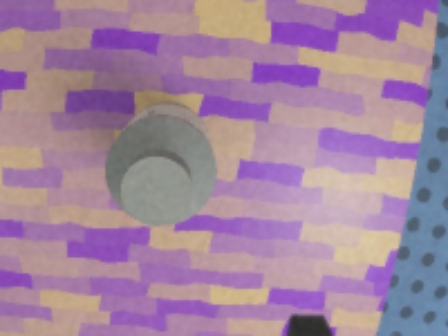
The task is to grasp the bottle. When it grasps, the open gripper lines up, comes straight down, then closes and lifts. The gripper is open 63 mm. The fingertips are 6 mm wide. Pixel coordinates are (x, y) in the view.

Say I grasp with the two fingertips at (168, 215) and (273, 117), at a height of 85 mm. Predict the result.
A finger hits the bottle on the way in.
